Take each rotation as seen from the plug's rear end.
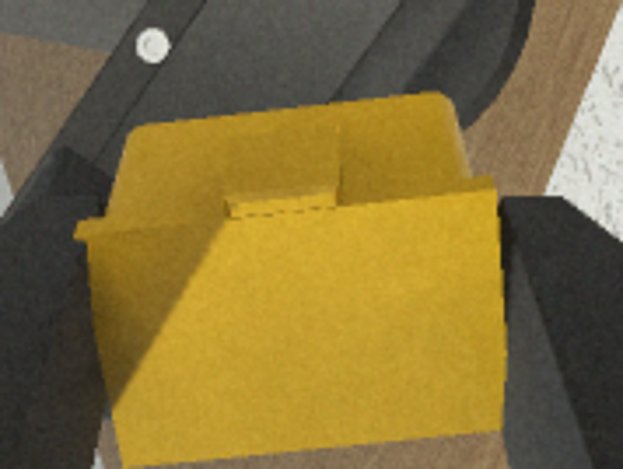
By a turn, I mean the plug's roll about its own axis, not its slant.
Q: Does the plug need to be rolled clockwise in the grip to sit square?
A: yes
